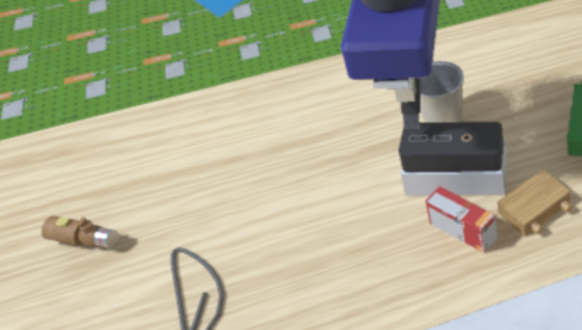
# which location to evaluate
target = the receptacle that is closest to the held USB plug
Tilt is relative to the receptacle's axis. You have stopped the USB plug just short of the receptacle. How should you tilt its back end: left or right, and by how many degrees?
Left, 8°
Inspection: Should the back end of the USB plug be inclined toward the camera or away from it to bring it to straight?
The back end should be inclined 32° toward the camera.
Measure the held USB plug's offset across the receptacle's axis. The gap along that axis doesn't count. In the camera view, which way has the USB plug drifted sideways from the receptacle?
To the left
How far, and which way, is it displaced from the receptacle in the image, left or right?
3.5 mm left
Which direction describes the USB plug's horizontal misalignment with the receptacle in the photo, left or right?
Left
